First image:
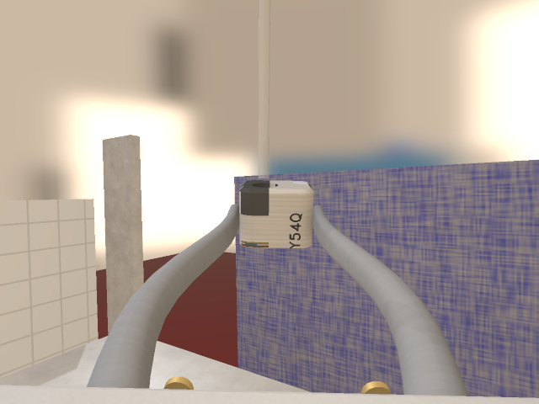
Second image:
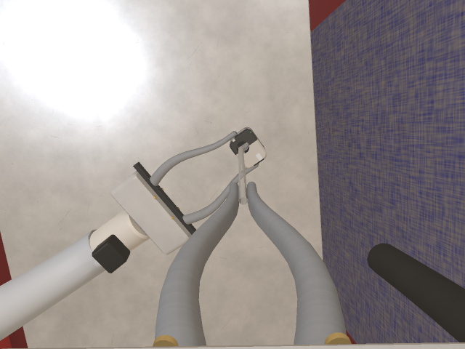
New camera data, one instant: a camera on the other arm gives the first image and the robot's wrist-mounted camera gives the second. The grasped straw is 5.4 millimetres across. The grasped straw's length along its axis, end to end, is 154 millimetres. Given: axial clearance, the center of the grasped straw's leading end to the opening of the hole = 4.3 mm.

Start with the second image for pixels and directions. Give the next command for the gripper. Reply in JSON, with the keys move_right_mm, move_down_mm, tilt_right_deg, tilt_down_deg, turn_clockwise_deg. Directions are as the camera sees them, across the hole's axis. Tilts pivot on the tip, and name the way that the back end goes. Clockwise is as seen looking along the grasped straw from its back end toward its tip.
{"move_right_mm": 2.5, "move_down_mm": -0.9, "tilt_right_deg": 0, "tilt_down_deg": 0, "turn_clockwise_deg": 0}
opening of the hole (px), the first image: (265, 185)
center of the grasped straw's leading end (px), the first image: (263, 177)
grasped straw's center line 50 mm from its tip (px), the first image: (264, 77)
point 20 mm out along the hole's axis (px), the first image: (265, 147)
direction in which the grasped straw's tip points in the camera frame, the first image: [-0.01, 0.98, 0.22]
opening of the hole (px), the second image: (243, 147)
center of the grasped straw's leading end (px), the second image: (240, 148)
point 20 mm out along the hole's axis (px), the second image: (243, 151)
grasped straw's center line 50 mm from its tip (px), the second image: (241, 159)
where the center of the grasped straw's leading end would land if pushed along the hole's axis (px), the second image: (240, 148)
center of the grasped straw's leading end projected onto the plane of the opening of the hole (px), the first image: (263, 185)
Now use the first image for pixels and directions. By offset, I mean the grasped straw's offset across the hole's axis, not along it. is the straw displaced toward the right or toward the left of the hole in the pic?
toward the left
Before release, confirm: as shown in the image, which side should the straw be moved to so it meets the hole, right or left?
Right
